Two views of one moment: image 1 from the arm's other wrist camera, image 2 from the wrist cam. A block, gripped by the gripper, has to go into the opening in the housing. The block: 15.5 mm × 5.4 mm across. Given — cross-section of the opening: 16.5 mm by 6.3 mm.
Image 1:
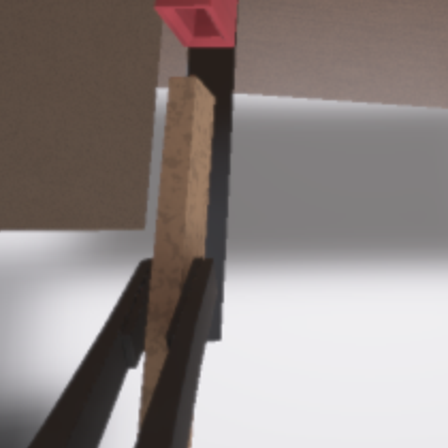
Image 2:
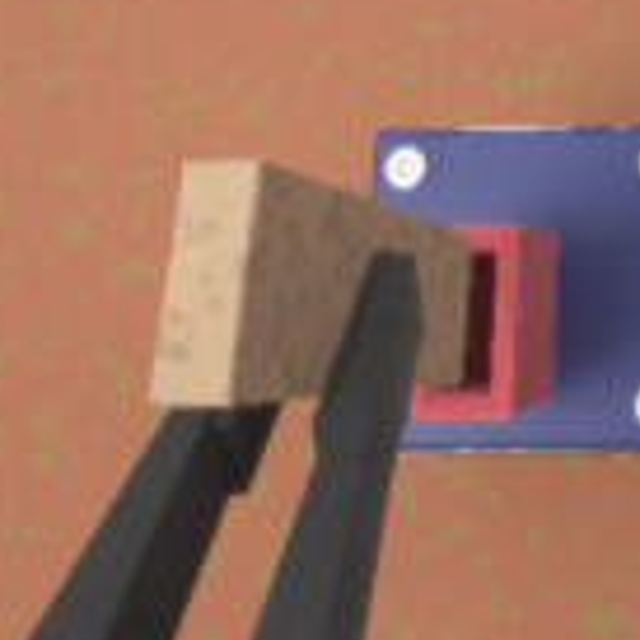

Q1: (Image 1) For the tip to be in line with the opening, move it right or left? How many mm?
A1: 0.4 mm left

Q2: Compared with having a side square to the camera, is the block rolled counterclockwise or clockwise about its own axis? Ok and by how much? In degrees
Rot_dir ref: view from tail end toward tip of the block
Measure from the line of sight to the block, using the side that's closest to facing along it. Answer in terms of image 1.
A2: 16° counterclockwise

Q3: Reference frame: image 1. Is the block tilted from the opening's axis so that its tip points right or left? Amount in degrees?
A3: 1° left

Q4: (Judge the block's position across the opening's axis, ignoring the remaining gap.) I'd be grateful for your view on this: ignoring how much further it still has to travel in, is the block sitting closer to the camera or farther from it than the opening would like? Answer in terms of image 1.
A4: farther

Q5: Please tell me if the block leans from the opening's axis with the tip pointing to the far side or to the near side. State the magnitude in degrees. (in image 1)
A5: 2° to the near side
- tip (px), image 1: [193, 86]
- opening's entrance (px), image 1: [197, 28]
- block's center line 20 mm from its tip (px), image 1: [185, 183]
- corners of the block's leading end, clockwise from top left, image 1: [169, 76], [196, 75], [214, 96], [190, 97]
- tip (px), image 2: [443, 308]
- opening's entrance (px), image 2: [466, 321]
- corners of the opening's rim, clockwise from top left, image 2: [444, 249], [496, 248], [488, 395], [435, 396]
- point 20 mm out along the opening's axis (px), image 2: [427, 324]
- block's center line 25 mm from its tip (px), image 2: [382, 300]
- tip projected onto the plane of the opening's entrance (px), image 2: [467, 307]
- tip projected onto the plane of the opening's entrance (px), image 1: [198, 30]
